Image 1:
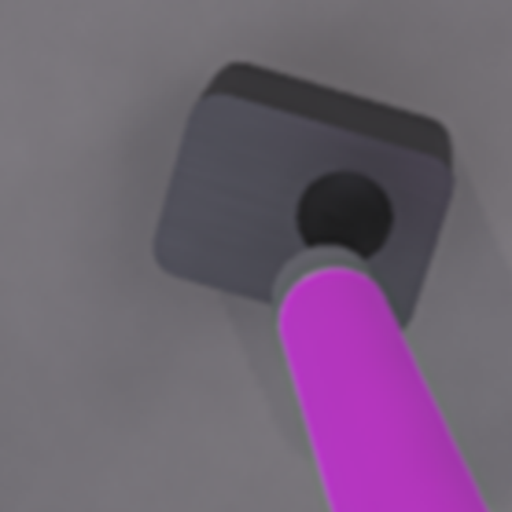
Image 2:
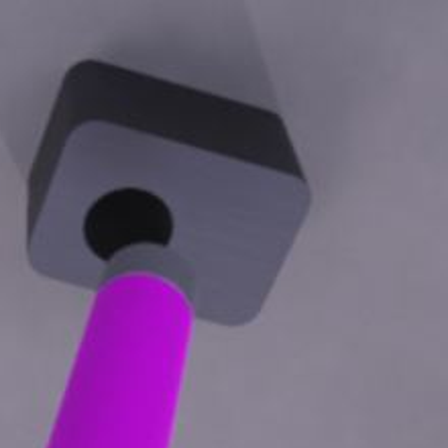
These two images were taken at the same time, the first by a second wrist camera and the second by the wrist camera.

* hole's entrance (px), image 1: [344, 217]
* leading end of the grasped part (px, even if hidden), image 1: [323, 293]
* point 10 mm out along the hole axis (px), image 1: [341, 233]
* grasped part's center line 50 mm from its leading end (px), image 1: [372, 420]
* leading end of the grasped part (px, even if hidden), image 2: [150, 283]
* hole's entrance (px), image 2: [128, 227]
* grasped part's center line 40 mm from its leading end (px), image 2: [118, 408]
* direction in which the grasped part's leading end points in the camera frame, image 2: [0.23, -0.47, 0.85]
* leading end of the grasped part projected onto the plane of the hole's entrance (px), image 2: [139, 207]
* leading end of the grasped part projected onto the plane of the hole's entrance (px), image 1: [334, 240]

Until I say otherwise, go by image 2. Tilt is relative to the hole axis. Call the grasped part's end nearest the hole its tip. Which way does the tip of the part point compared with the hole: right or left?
Right

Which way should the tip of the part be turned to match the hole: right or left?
Left

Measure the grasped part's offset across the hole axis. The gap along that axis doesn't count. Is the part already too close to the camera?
Yes

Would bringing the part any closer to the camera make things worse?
Yes

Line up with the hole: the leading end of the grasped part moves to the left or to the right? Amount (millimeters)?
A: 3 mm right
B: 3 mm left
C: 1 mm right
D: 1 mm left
B

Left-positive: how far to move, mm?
3 mm

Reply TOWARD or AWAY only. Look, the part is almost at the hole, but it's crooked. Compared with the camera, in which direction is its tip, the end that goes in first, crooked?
AWAY

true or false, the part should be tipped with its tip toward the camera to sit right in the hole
true

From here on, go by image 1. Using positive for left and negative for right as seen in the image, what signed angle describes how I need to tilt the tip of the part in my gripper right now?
-11.7°
